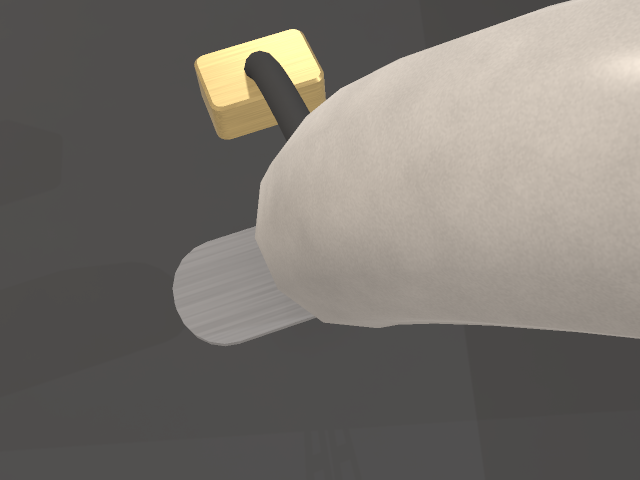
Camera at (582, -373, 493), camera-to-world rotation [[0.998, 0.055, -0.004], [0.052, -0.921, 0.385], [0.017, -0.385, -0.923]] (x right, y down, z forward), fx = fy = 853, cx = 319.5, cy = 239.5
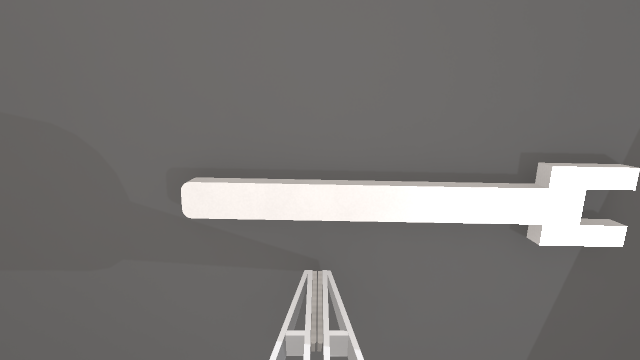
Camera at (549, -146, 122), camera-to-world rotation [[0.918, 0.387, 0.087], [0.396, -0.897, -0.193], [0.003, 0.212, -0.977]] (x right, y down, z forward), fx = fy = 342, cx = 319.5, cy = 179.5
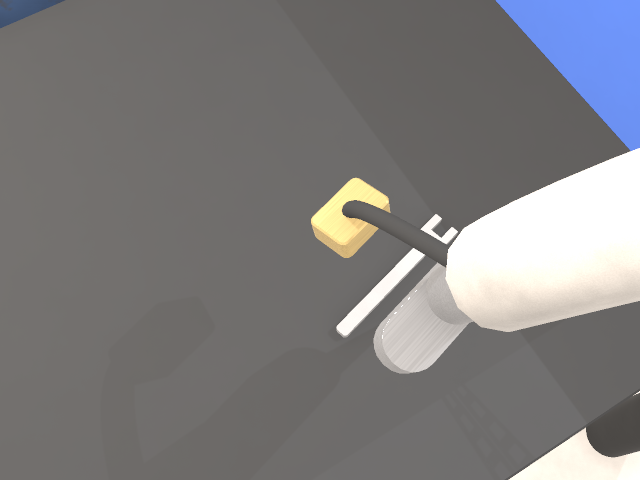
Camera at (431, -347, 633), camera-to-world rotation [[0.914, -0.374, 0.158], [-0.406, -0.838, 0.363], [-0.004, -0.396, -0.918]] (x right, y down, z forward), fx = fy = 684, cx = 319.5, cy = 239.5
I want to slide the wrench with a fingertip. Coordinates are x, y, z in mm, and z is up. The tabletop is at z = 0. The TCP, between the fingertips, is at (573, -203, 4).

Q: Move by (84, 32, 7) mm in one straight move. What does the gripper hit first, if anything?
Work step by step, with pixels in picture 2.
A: Path of the gripper's tip: (317, 274) to (568, 293)
Height above the table: 4 mm to 11 mm
Nothing is in the way.
Answer: Nothing
